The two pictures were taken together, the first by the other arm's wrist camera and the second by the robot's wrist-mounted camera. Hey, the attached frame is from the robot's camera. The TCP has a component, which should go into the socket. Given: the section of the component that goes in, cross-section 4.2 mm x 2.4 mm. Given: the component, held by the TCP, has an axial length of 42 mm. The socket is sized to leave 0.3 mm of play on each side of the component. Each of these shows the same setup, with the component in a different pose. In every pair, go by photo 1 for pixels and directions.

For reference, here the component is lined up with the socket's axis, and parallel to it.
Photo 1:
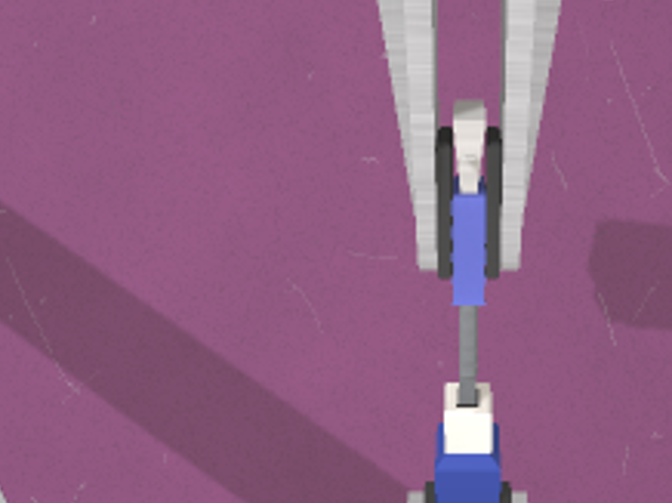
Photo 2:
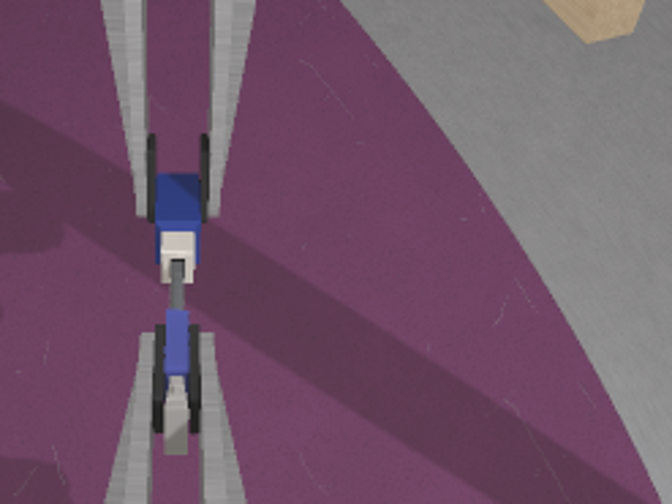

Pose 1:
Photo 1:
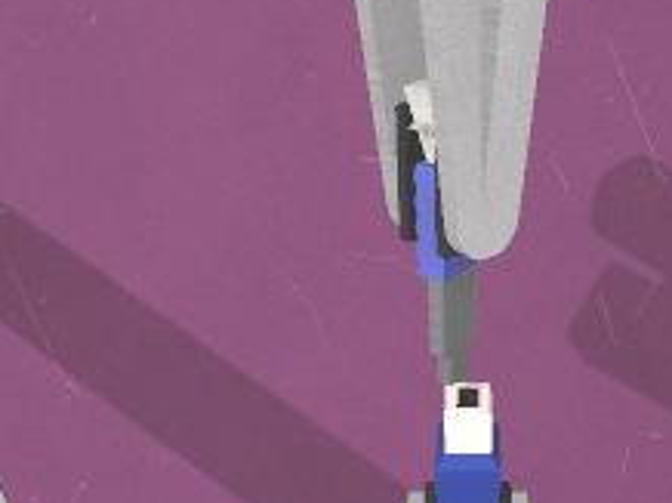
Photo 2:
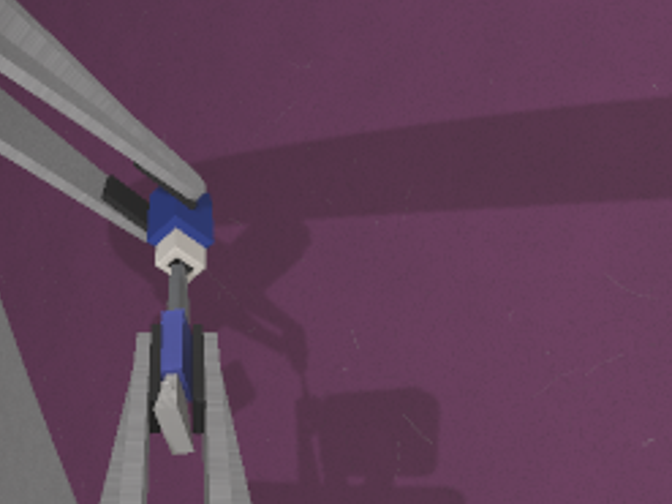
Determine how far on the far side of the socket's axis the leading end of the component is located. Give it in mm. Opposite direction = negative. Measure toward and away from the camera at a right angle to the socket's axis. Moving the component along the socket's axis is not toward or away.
-1.9
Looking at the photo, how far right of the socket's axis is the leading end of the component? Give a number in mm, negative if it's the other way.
-2.0
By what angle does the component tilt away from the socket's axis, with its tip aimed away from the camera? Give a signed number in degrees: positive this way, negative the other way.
2

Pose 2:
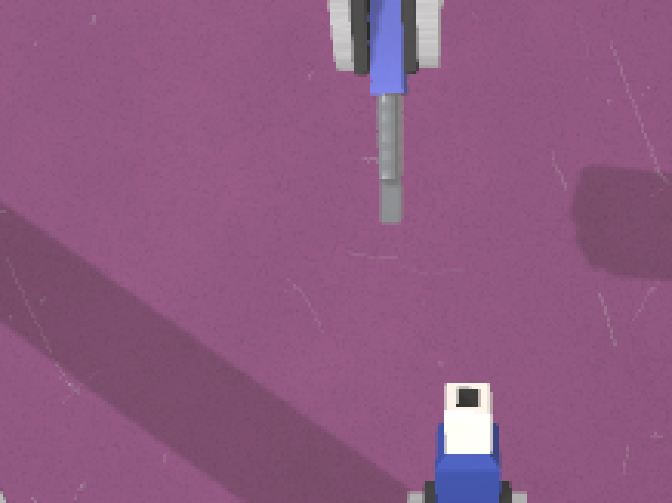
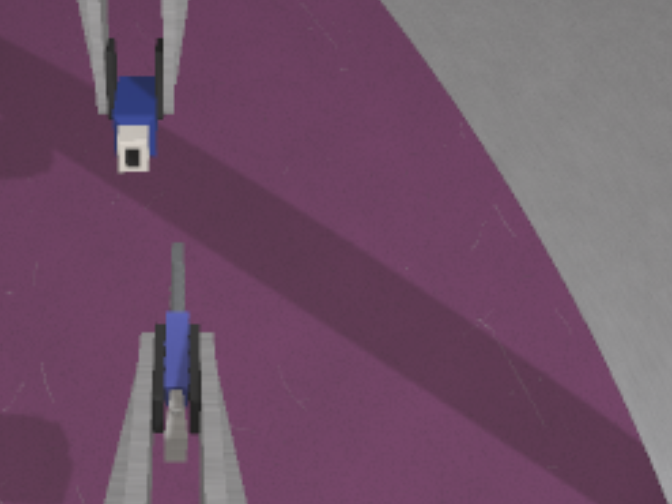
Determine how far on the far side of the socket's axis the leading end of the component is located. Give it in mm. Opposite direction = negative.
4.6
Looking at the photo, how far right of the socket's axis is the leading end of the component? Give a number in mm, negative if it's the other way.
-10.0
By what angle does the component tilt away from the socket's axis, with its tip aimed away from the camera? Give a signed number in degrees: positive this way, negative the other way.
-11

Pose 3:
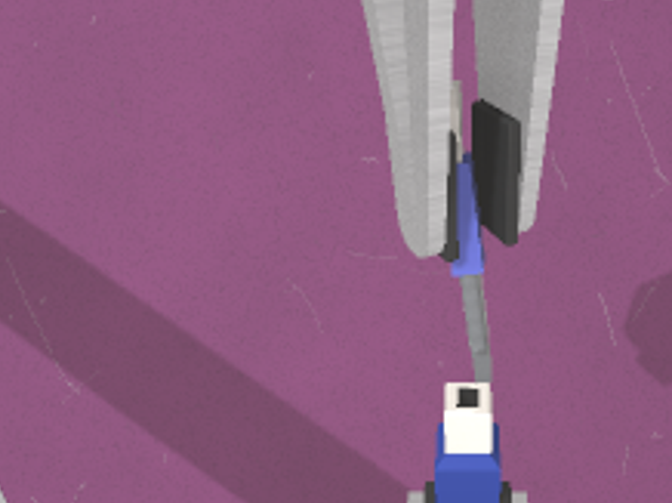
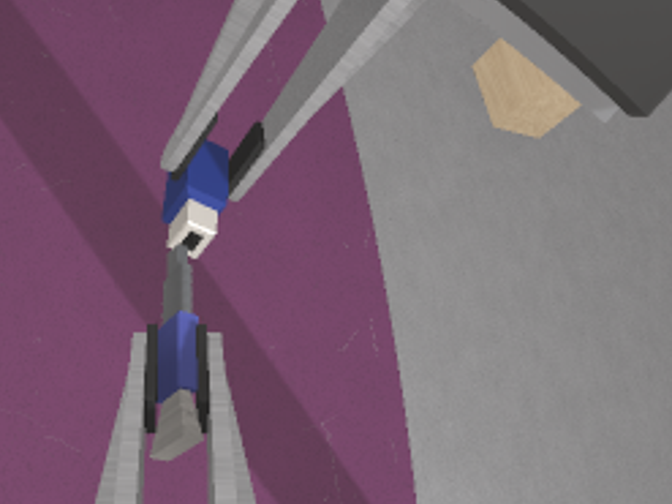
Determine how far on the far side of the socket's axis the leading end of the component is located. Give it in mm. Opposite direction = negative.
1.3
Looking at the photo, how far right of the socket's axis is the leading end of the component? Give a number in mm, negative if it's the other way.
2.3
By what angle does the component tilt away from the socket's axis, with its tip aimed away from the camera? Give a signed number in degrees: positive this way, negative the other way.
-6

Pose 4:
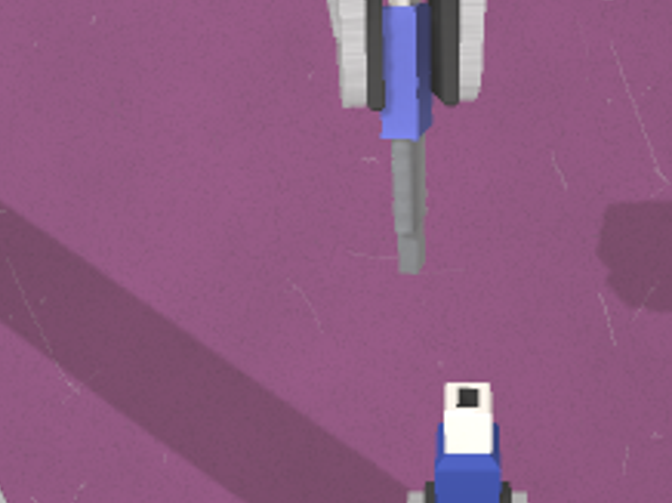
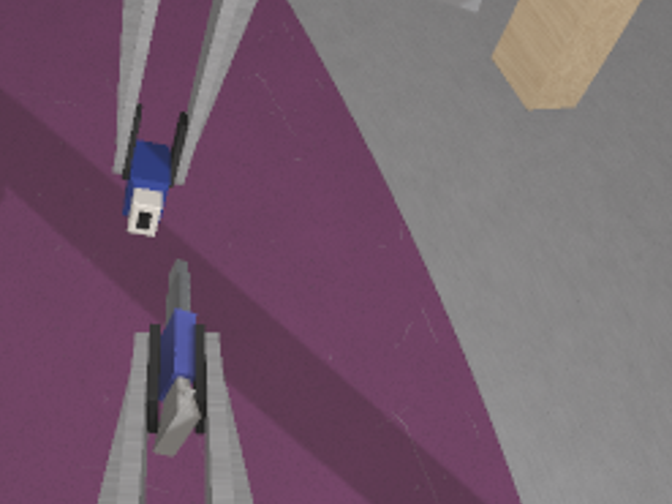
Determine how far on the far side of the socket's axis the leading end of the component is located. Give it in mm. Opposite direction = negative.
-6.4
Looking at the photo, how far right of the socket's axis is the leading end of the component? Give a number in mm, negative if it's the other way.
-7.1
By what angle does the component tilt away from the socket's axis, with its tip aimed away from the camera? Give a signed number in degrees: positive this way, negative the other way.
-2

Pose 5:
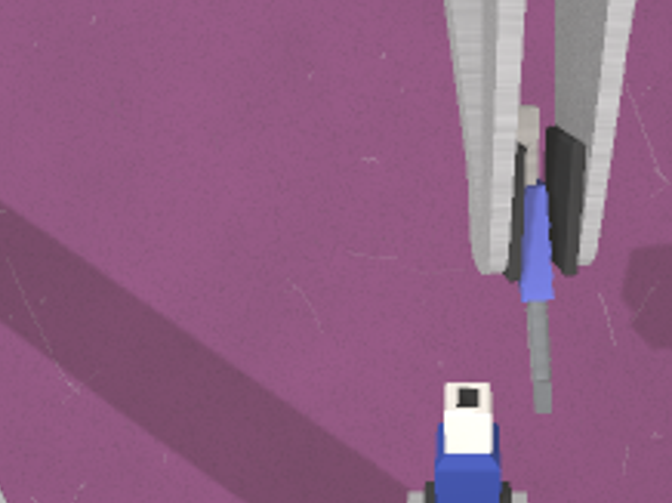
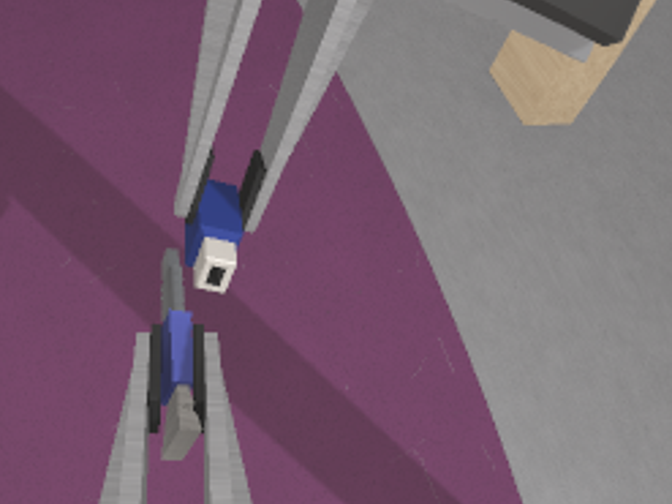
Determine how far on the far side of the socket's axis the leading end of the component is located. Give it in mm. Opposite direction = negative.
-2.7
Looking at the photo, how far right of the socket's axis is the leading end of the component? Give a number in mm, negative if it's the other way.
10.8
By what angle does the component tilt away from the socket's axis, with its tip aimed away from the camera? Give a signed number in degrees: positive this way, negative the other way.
-9
